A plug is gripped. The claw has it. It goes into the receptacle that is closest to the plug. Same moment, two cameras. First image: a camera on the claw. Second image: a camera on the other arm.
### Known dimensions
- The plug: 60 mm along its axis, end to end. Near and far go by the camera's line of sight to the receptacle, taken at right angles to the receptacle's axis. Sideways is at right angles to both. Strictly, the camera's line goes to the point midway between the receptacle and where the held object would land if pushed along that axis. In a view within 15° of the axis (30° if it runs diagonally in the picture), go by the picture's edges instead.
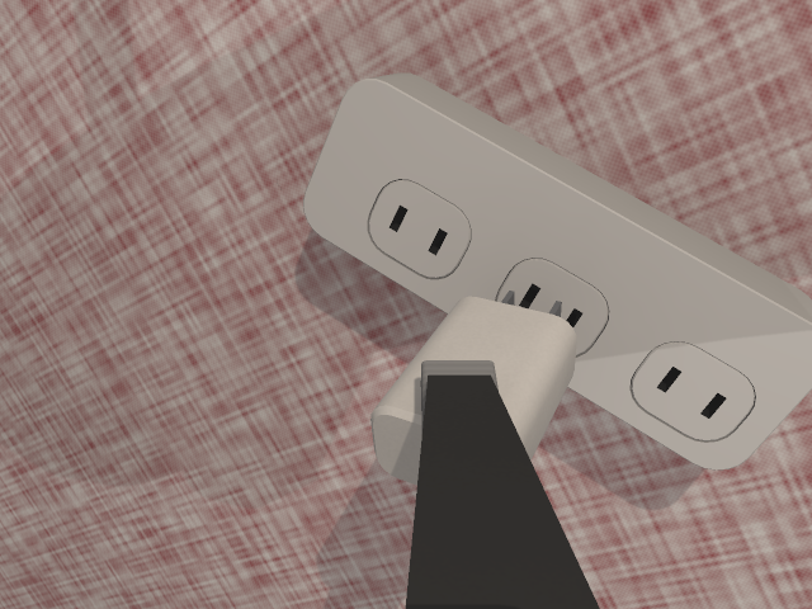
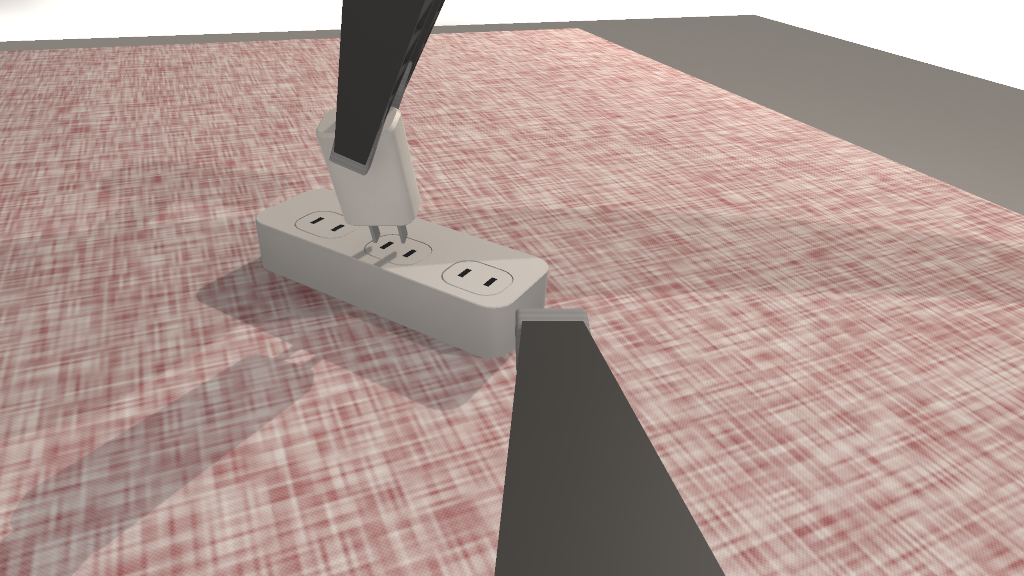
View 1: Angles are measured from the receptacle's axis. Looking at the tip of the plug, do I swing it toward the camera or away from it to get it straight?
Away
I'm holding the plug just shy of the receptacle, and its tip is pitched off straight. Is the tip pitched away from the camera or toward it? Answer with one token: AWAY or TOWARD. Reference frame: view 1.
TOWARD
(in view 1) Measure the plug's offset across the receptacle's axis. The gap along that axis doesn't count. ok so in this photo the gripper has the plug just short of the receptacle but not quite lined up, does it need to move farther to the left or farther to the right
farther to the right
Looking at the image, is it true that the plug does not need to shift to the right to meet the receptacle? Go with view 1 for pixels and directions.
No
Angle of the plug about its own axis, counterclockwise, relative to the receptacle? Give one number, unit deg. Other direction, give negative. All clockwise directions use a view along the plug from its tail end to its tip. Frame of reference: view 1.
+23
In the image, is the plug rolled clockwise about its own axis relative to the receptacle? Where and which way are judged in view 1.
No
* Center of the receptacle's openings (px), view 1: (550, 309)
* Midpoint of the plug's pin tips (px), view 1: (535, 305)
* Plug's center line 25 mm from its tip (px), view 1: (500, 361)
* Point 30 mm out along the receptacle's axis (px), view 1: (527, 354)
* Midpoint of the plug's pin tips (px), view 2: (391, 239)
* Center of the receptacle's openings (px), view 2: (398, 249)
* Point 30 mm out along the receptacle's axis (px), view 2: (396, 186)
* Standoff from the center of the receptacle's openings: 4 mm
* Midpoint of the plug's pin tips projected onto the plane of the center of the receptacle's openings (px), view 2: (391, 246)
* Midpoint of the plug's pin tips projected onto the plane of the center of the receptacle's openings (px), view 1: (537, 300)
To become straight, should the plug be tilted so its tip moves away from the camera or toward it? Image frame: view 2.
It should be tilted so its tip moves toward the camera.
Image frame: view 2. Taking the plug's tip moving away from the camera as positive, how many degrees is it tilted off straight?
11°
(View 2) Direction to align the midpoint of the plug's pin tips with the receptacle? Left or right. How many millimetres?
Right, 3 mm
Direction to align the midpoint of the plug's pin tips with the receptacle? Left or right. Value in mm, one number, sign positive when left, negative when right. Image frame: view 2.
-3
